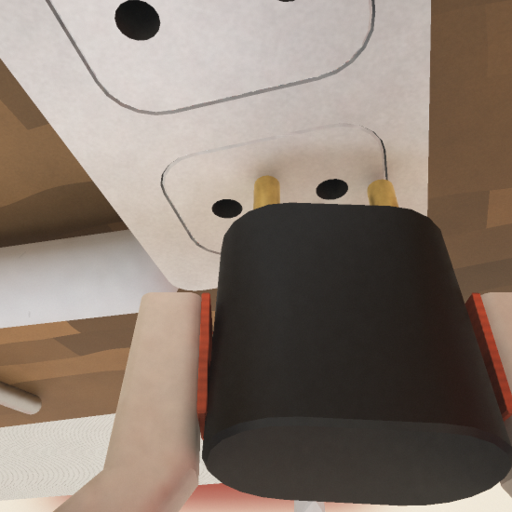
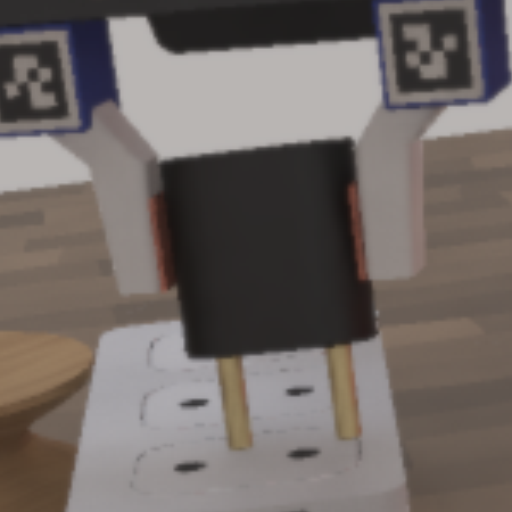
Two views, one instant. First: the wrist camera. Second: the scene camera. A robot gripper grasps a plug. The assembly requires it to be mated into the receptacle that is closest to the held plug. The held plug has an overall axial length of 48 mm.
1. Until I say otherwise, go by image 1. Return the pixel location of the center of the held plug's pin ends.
(323, 185)
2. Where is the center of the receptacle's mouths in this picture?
(278, 199)
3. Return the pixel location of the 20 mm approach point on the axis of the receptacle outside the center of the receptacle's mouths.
(285, 298)
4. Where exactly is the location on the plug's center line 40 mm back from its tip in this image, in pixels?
(346, 400)
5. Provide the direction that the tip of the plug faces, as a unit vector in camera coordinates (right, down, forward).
[0.05, -0.70, 0.71]
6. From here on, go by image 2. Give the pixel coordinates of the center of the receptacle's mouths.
(246, 460)
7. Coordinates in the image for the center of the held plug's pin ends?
(295, 444)
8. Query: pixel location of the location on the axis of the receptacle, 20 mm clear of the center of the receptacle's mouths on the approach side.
(230, 342)
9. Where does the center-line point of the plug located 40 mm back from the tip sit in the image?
(262, 199)
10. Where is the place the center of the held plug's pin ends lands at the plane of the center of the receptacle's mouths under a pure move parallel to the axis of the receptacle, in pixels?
(295, 449)
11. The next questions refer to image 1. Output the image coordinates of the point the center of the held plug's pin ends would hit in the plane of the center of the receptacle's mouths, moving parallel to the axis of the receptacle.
(322, 181)
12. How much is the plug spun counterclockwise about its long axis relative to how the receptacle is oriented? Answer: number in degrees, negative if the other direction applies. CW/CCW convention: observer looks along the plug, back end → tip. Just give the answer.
-16
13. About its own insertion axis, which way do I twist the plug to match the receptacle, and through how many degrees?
Counterclockwise, through 16 degrees.
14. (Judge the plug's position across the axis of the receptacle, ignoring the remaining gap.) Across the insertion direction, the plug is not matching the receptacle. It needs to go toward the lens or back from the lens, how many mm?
Back from the lens, 3.5 mm.
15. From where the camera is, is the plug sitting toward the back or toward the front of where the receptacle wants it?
front
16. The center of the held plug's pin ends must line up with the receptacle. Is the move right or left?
left
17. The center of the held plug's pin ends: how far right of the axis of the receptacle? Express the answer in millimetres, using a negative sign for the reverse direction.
7.9
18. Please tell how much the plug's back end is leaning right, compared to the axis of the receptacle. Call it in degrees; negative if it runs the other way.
-1
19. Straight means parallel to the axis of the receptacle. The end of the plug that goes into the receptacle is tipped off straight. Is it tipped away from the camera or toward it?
away
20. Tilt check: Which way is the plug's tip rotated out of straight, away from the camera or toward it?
The tip is rotated 11° away from the camera.
